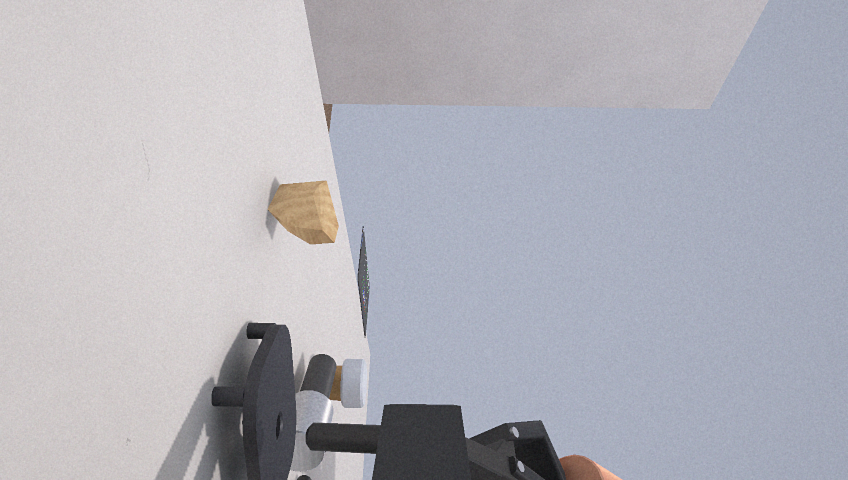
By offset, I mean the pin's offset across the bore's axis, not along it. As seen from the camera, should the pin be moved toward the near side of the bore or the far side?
far
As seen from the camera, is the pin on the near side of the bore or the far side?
near
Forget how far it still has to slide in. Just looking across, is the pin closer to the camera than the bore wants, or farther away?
closer
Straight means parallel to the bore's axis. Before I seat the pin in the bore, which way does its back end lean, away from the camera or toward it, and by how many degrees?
Toward the camera, by 13 degrees.
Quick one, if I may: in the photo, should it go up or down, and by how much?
Up, 2.3 mm
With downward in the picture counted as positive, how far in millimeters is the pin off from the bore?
+2.3 mm
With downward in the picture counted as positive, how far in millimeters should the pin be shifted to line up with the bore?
-2.3 mm
